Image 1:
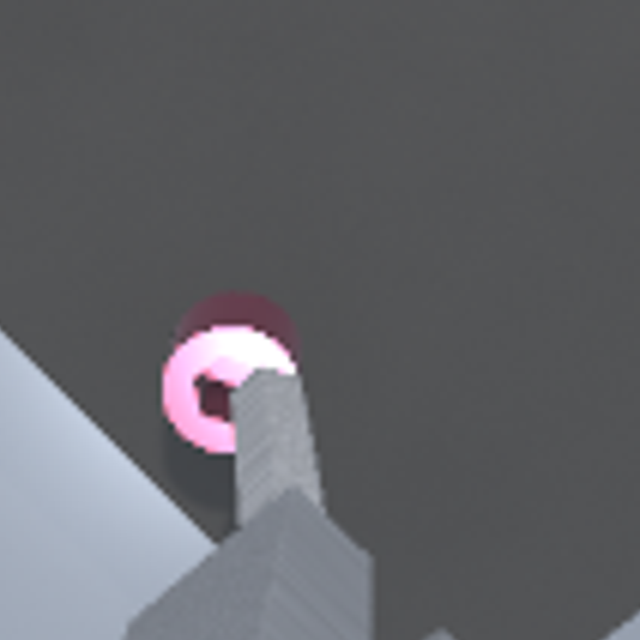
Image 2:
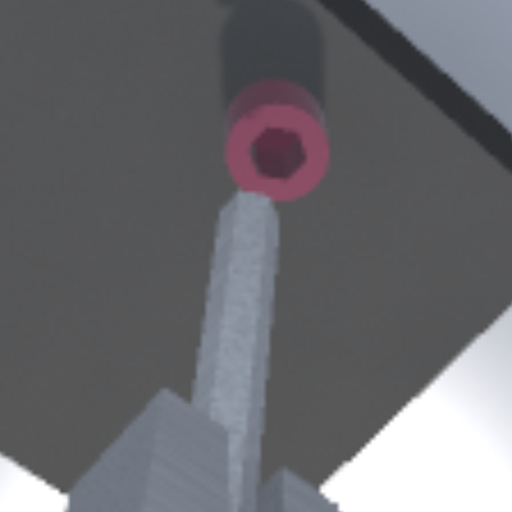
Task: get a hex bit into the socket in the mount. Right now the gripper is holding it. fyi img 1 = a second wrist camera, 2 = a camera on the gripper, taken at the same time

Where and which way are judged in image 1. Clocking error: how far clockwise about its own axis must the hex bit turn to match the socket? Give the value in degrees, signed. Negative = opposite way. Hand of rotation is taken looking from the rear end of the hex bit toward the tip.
1.0
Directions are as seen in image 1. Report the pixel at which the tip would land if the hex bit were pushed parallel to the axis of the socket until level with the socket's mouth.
[274, 357]
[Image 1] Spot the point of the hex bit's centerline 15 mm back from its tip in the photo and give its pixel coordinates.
[277, 467]
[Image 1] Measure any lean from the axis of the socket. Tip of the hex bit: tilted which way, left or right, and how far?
4.8° to the left
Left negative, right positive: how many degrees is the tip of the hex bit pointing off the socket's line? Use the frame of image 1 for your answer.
-4.8°
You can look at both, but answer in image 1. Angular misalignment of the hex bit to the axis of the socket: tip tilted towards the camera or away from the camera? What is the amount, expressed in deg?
Away, 5.8°
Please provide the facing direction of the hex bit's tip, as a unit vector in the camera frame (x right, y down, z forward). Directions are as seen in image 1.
[-0.10, -0.15, 0.98]
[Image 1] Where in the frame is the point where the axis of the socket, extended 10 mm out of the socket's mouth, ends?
[222, 441]
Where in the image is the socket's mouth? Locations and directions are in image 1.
[230, 391]
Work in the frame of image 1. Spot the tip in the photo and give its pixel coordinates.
[269, 400]
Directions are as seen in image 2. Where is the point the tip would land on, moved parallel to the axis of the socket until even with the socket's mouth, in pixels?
[248, 183]
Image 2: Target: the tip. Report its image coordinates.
[250, 214]
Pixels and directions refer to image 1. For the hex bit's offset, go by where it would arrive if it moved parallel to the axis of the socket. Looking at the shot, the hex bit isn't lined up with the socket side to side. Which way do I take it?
Left
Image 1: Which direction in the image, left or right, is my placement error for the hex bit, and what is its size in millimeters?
Right, 3.5 mm
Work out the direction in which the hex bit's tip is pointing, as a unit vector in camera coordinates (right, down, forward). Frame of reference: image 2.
[-0.01, -0.63, 0.77]
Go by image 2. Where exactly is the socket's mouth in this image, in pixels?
[277, 153]
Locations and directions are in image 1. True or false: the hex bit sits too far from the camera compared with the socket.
False
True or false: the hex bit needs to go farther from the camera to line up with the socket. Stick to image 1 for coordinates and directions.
True
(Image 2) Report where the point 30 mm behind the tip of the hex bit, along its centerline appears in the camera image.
[233, 363]
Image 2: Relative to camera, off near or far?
Far
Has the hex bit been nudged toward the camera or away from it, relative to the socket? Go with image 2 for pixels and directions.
Away from it
